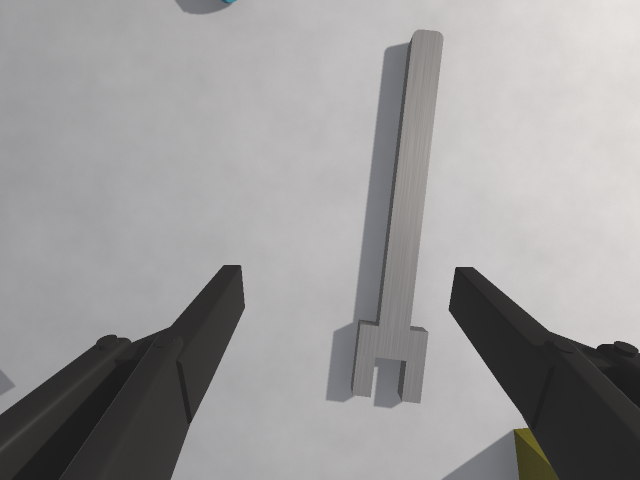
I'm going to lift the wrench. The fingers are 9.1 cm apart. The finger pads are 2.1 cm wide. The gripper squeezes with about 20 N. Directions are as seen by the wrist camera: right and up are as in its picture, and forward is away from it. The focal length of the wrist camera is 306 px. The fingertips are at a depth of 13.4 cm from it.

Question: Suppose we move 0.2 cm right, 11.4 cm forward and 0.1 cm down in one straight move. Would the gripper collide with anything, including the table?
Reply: Yes

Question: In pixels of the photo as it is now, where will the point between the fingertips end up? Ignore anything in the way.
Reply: (336, 267)

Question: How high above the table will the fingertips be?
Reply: 0.7 cm
